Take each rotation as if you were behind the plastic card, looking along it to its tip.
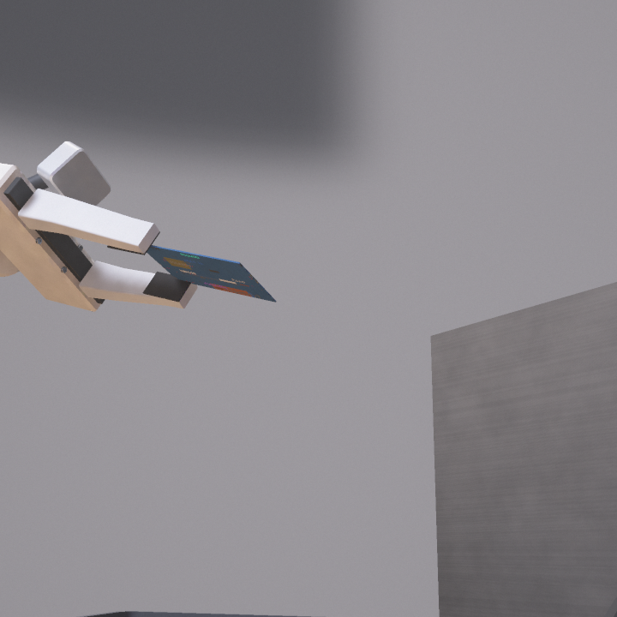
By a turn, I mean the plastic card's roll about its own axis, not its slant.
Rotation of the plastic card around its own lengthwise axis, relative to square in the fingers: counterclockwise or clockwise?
clockwise
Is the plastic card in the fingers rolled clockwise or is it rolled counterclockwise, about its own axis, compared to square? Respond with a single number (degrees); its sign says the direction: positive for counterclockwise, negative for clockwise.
-10
